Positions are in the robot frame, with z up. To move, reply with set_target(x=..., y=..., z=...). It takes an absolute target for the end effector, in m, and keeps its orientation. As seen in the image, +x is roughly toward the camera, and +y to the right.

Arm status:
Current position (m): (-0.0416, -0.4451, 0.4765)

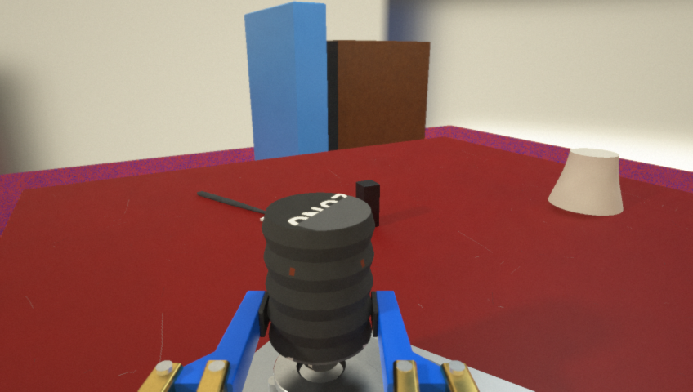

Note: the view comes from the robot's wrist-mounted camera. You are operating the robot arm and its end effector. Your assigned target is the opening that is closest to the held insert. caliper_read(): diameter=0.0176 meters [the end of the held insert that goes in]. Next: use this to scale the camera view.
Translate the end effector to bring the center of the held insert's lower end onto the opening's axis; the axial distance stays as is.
set_target(x=-0.0413, y=-0.4451, z=0.4765)

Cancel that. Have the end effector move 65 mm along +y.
set_target(x=-0.0416, y=-0.3801, z=0.4765)
